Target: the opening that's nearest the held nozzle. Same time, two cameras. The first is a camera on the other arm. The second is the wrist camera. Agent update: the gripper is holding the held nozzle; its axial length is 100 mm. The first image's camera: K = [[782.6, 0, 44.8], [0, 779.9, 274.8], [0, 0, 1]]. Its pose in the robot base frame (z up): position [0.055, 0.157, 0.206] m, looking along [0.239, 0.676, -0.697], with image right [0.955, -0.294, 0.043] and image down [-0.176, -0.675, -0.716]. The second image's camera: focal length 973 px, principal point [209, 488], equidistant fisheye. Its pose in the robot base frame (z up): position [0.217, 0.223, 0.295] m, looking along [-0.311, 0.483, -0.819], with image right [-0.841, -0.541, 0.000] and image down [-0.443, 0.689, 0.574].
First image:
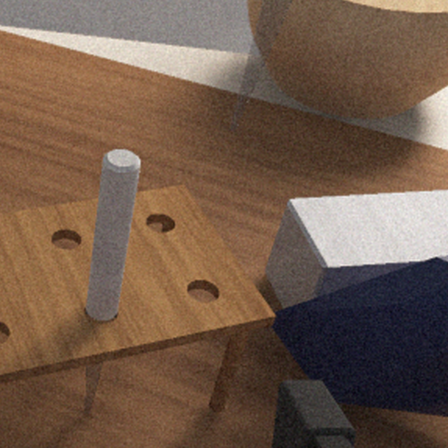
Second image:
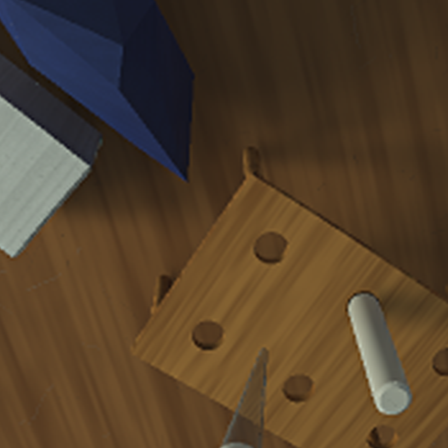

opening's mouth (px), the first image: [203, 291]
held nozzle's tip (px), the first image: [232, 129]
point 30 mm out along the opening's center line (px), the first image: [224, 210]
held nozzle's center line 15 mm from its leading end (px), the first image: [251, 73]
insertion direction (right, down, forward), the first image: [-0.04, 0.72, 0.70]
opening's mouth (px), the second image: [271, 248]
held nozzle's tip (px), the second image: [264, 350]
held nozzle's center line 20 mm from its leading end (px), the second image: [254, 391]
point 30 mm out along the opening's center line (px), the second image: [278, 292]
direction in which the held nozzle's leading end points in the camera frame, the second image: [0.14, -0.54, 0.83]
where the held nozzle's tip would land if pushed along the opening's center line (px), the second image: [254, 265]
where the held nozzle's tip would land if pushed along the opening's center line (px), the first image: [196, 275]

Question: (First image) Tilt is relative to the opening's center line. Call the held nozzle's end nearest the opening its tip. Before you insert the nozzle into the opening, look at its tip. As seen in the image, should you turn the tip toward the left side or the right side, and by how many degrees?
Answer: The right side, 4.8 degrees

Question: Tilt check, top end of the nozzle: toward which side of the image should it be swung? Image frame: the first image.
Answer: Left

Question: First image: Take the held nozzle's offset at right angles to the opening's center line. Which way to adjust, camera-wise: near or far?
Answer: Near.

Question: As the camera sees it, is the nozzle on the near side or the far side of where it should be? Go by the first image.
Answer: the far side

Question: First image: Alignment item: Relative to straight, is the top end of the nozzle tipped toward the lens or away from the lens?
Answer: The top end is tipped 7.1° away from the lens.

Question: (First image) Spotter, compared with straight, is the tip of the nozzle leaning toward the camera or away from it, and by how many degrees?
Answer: Toward the camera, 7.1°
